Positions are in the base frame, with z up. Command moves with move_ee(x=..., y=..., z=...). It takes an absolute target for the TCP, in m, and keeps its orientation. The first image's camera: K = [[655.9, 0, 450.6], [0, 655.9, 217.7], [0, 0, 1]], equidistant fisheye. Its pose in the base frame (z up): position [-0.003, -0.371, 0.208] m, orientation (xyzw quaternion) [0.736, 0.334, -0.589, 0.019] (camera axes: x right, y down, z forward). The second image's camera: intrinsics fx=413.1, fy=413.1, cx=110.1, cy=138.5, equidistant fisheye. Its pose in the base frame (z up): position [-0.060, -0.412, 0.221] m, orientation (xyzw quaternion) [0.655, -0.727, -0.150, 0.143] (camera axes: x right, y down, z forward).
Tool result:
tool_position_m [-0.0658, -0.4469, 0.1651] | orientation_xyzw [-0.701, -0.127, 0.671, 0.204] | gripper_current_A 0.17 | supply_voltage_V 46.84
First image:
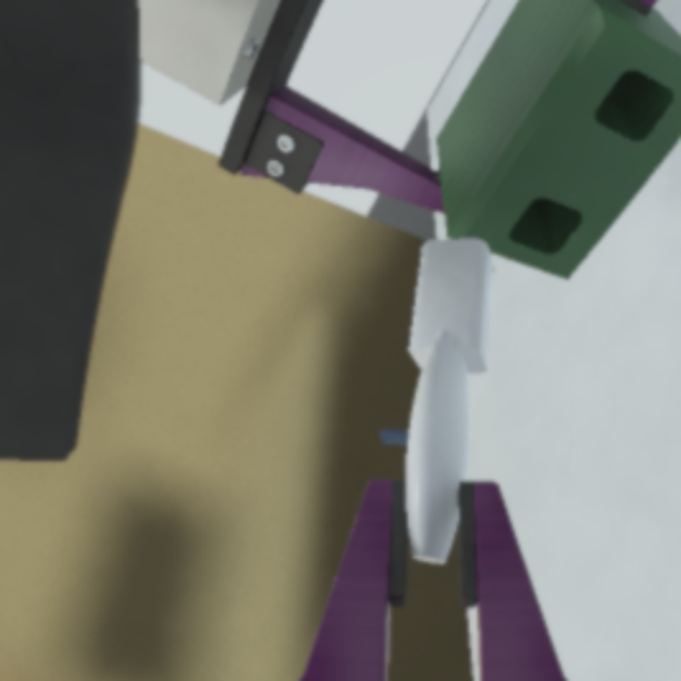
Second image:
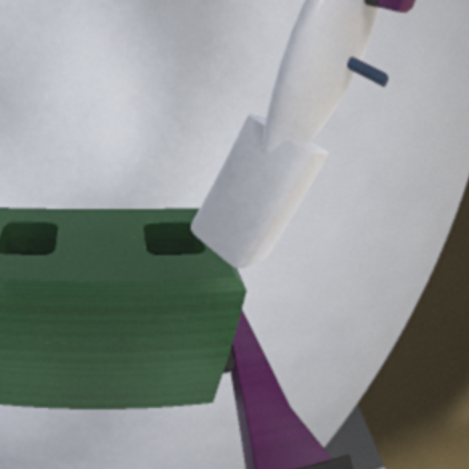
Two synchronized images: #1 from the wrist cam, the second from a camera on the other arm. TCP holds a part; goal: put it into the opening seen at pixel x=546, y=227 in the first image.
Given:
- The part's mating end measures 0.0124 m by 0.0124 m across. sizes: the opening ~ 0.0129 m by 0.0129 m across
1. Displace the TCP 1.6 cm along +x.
move_ee(x=-0.0498, y=-0.4469, z=0.1651)
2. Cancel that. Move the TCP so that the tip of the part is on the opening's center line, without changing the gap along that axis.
move_ee(x=-0.0661, y=-0.4406, z=0.1467)
